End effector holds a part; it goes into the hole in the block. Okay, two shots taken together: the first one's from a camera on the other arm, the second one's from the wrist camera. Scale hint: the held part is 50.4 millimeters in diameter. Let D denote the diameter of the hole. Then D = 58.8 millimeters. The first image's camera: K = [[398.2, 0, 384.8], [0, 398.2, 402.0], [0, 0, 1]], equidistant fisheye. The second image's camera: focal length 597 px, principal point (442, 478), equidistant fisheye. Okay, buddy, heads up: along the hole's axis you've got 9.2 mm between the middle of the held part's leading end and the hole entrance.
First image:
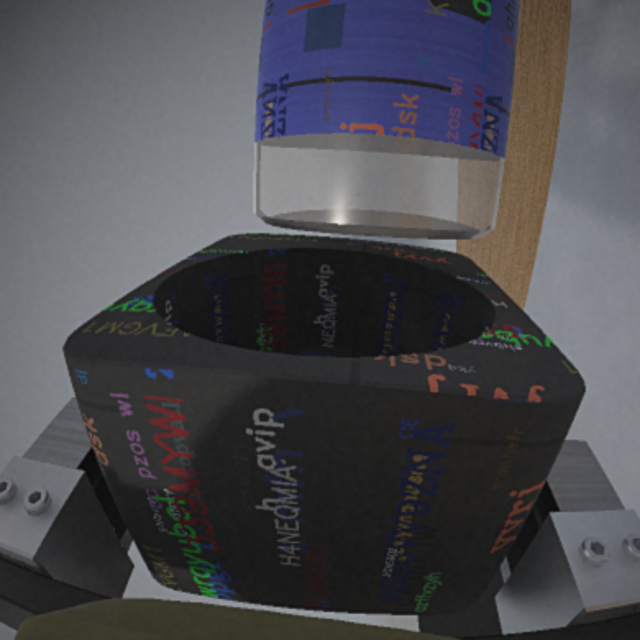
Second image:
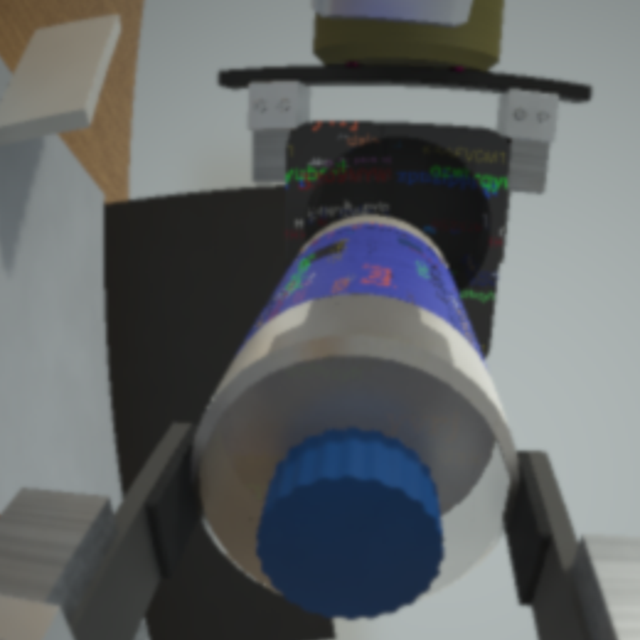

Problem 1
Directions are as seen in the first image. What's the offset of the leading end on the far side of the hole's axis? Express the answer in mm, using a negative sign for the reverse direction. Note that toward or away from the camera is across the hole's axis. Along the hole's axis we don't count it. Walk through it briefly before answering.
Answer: Leading end at (374, 220), hole at (326, 281)
Gap along the axis ≈ 9.2 mm
Pushed straight in, it lands at (369, 261)
Its miss has a component of 23.5 px away from the camera
Scale that way ≈ 1.22 px/mm
Offset = 23.5 / 1.22 = 19.3 mm
Answer: 19.3
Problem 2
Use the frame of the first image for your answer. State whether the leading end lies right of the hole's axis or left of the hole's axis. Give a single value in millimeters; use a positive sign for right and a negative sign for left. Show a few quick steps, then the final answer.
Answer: Leading end at (374, 220), hole at (326, 281)
Gap along the axis ≈ 9.2 mm
Pushed straight in, it lands at (369, 261)
Its miss has a component of 41.0 px right
Scale that way ≈ 5.11 px/mm
Offset = 41.0 / 5.11 = 8.0 mm
Answer: 8.0
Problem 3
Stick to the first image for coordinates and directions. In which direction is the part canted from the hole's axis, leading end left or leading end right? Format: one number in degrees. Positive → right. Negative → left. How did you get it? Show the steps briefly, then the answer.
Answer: Leading end at (374, 220)
30 mm back along its center line: (385, 84)
If it were straight, that would be at (392, 84)
The difference has a component of 6.8 px left
At about 4.98 px/mm, that's 6.8 / 4.98 = 1.4 mm
Its tail end leans asin(1.4 / 30) = 3° that way, so its leading end points right
Answer: 3
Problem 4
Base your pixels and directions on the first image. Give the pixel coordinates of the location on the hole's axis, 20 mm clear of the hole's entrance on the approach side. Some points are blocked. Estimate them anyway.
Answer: (336, 166)
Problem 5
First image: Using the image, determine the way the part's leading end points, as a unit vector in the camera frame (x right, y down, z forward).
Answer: [-0.08, 0.84, 0.54]
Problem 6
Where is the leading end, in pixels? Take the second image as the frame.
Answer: (369, 294)
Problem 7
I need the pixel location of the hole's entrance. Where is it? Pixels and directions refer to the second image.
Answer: (397, 228)
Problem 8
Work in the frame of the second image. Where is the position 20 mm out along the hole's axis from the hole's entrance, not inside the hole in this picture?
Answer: (395, 240)
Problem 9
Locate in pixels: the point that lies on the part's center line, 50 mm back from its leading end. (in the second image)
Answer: (364, 354)
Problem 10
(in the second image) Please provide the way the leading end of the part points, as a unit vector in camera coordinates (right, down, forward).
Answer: [-0.08, -0.56, 0.83]
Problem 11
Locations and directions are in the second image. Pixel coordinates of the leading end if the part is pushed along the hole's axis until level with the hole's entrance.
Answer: (371, 286)
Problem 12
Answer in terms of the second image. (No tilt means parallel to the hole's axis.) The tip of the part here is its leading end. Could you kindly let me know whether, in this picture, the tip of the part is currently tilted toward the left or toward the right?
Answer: The tip is tilted toward the left.
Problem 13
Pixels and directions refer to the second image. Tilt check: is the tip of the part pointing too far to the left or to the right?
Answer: left
